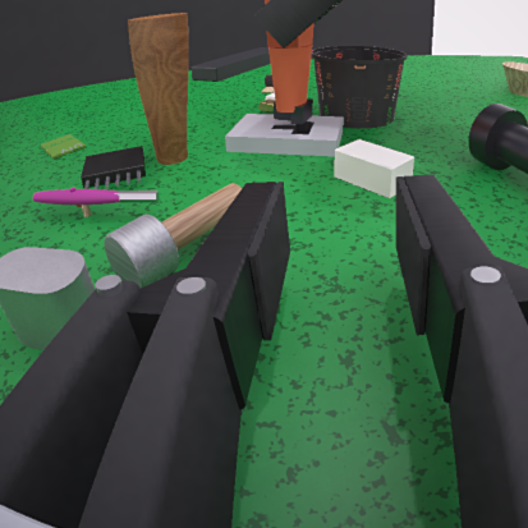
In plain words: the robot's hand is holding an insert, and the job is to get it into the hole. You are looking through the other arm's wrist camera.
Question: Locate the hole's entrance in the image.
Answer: x=292, y=127
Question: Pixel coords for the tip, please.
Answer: x=291, y=119
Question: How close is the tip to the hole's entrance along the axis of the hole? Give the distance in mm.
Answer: 3 mm
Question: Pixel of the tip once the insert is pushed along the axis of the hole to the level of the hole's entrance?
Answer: x=291, y=124
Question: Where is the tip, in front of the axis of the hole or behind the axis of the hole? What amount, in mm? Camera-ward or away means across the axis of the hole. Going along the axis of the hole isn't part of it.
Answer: 6 mm behind
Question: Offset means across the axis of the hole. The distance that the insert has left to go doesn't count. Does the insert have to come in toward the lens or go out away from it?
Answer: in
